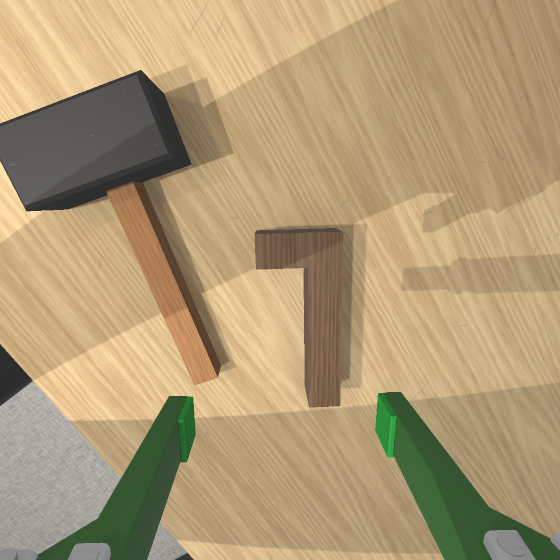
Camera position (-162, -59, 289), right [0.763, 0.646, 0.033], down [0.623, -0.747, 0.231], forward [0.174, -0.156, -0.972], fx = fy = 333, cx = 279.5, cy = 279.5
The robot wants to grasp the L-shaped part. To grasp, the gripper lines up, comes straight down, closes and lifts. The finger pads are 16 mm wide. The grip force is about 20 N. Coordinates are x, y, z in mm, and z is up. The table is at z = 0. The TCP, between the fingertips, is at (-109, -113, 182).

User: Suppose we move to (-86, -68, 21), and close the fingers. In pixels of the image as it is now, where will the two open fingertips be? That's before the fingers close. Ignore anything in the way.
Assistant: (292, 270) and (371, 270)

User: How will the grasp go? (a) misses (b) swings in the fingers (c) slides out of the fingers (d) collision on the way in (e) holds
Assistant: d
